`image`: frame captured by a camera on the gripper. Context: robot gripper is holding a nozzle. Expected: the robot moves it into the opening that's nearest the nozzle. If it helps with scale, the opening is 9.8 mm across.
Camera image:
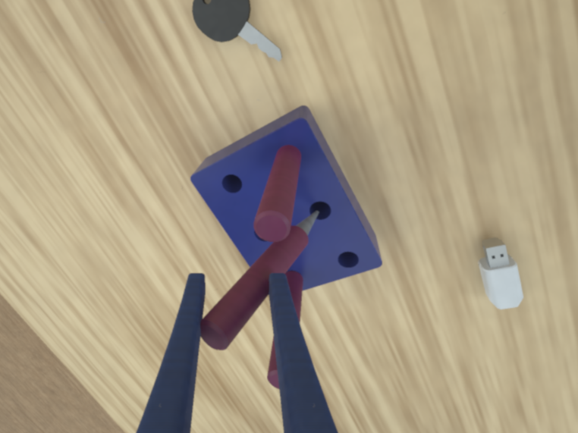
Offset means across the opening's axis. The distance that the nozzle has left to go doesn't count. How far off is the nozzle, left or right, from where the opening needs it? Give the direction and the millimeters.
1.3 mm left

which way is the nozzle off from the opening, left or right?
left

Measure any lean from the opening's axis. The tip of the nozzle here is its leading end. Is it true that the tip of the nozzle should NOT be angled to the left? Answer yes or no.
no

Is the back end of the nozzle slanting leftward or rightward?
It slants leftward.

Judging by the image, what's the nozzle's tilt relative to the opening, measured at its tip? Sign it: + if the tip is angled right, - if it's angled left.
21°
